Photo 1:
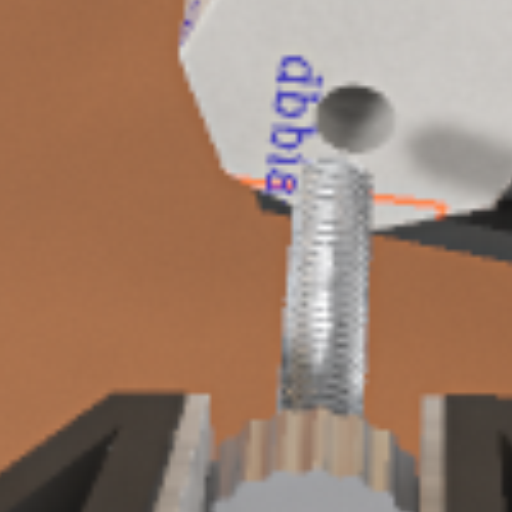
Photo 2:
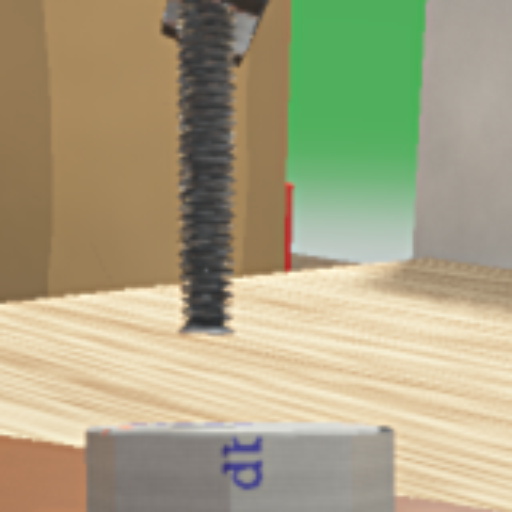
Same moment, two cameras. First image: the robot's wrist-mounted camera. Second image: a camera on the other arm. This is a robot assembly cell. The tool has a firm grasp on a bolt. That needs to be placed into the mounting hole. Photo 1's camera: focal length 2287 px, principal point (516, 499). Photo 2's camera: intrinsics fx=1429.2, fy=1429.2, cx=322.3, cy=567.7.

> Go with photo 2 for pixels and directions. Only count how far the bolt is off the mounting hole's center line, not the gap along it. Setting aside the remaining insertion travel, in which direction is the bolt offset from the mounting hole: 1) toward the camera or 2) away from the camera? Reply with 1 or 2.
2

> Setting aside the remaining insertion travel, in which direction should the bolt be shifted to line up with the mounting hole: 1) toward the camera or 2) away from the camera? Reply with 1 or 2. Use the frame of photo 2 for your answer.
1

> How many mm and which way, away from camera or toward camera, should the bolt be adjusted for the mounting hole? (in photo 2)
1 mm toward the camera.
